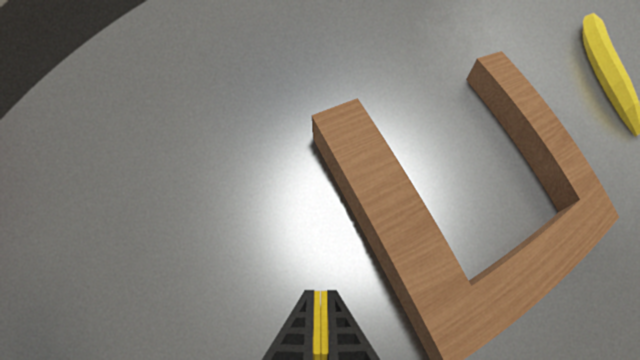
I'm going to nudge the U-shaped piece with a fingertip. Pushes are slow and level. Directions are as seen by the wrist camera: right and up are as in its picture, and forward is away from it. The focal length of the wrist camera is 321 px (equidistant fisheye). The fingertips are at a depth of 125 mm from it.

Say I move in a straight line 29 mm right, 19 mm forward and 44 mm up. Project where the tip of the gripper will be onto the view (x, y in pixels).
[384, 188]

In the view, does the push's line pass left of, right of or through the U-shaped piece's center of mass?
Left of it

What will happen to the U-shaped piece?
It slides, and turns clockwise by about 10° (seen from above).

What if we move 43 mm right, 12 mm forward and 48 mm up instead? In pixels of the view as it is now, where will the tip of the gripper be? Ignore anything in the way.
[417, 178]

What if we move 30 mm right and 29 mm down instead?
[387, 353]
